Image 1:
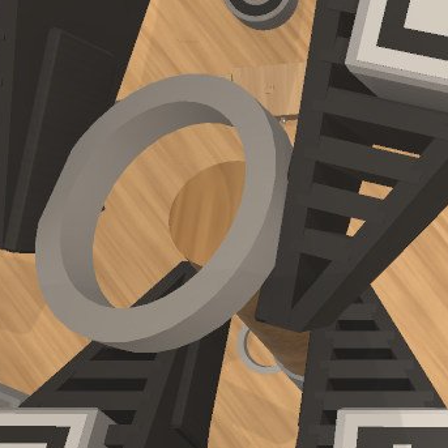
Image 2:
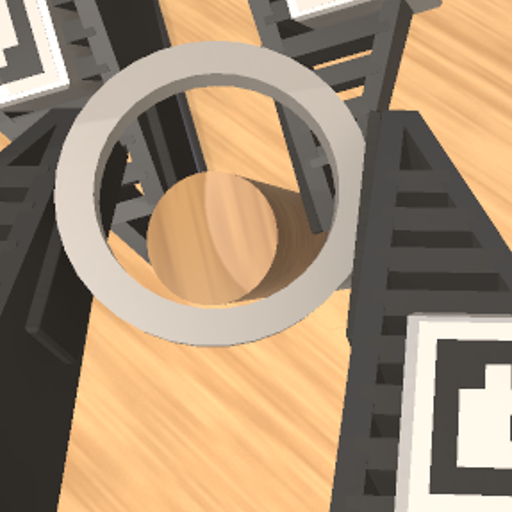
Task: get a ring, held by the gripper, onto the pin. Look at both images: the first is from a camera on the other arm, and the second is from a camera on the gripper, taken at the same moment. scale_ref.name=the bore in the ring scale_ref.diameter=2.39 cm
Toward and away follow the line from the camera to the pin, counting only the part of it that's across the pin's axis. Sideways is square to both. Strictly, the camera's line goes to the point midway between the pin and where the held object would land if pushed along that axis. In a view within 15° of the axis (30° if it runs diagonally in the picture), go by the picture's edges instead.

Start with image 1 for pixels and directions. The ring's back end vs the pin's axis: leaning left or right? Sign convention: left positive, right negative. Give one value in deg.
16

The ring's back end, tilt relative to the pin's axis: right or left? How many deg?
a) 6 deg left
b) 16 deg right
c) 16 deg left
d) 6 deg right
c

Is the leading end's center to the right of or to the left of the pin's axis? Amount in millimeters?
Left, 4.9 mm

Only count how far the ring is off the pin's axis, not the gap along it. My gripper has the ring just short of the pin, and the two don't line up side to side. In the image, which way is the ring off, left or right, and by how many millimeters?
Left, 4.9 mm

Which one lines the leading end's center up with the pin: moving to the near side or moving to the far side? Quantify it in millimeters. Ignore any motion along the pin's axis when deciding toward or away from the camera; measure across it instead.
Far side, 0.4 mm

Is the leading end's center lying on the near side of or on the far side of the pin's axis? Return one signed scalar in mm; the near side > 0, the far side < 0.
0.4
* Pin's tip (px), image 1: [229, 213]
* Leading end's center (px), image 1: [178, 217]
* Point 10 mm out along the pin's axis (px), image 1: [199, 168]
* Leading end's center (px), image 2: [220, 195]
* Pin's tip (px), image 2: [211, 237]
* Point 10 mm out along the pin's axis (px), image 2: [179, 235]
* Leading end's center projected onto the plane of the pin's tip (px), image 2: [235, 198]
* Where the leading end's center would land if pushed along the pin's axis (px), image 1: [195, 238]

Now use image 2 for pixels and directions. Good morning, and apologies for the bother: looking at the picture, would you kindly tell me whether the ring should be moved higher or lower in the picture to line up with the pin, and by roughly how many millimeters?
Lower, by 4.5 mm
